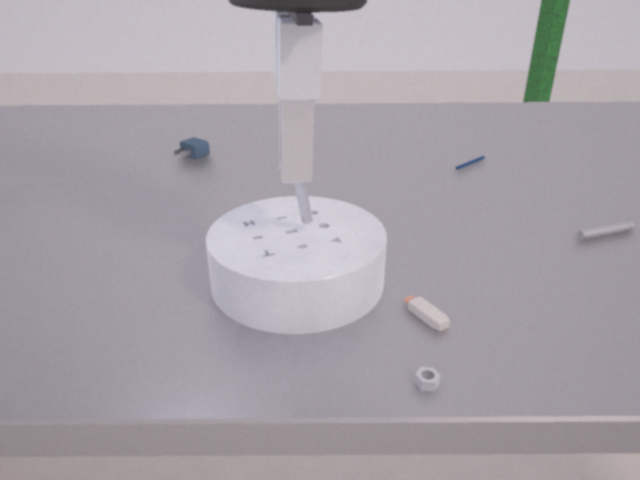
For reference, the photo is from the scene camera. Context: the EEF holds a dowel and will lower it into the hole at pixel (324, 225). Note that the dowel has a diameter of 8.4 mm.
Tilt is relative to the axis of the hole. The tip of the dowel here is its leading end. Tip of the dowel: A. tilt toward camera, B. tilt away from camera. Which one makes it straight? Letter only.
A
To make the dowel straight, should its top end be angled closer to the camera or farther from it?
It should be angled farther from the camera.
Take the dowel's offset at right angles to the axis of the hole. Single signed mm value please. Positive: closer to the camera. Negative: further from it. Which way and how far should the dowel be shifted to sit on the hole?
-8
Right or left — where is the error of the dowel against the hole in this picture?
Left
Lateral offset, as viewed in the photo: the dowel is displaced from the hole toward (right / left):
Left
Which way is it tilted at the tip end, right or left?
right
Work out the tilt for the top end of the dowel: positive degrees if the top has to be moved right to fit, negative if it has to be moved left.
+7.9°
